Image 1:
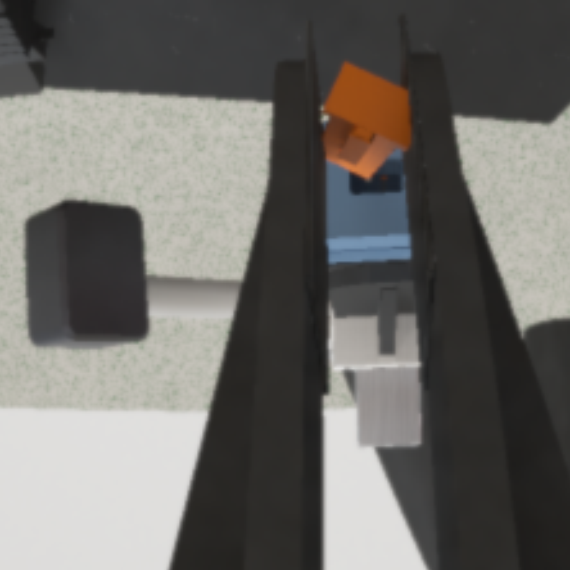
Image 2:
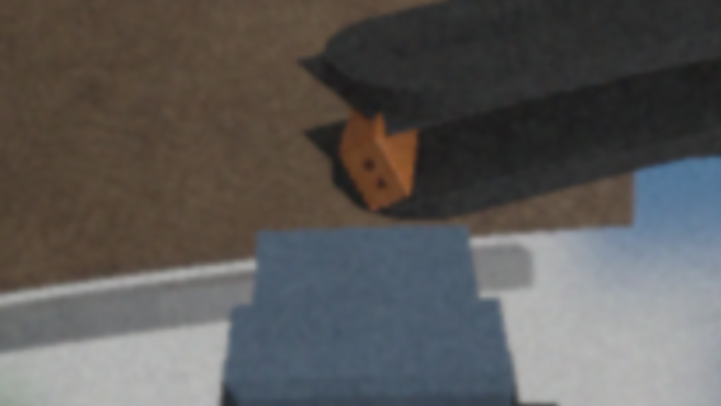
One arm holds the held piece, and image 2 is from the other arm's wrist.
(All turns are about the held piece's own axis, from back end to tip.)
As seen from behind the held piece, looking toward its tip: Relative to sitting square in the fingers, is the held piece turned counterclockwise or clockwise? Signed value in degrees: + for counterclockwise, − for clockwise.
-27
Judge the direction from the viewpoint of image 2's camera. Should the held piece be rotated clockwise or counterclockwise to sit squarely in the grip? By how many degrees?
27° clockwise
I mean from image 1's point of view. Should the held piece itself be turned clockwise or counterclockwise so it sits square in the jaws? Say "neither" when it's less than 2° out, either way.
Counterclockwise
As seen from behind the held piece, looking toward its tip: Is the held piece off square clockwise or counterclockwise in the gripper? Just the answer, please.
Clockwise
